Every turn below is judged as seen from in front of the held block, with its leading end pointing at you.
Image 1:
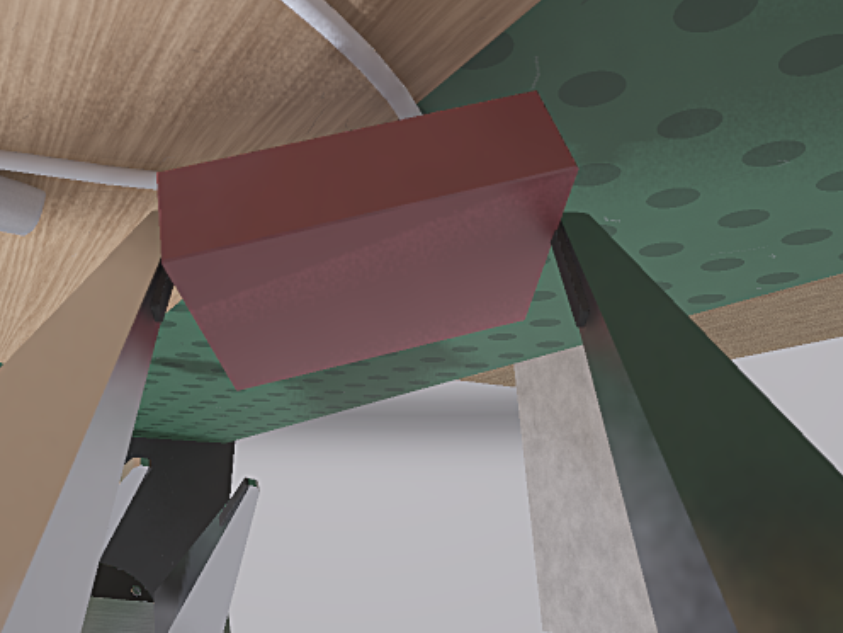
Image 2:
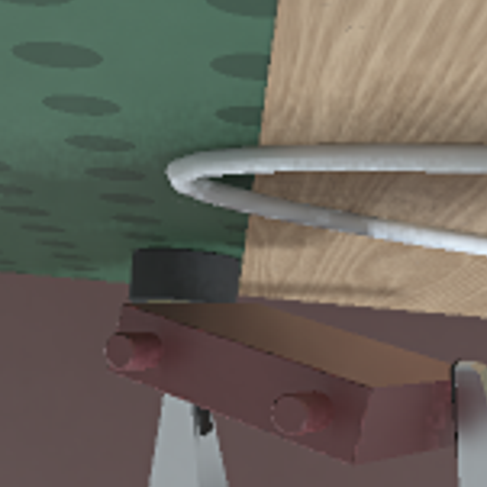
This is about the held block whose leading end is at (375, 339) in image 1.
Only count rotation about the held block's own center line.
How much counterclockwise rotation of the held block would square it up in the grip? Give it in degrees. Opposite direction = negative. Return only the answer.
14
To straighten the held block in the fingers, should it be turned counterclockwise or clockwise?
counterclockwise
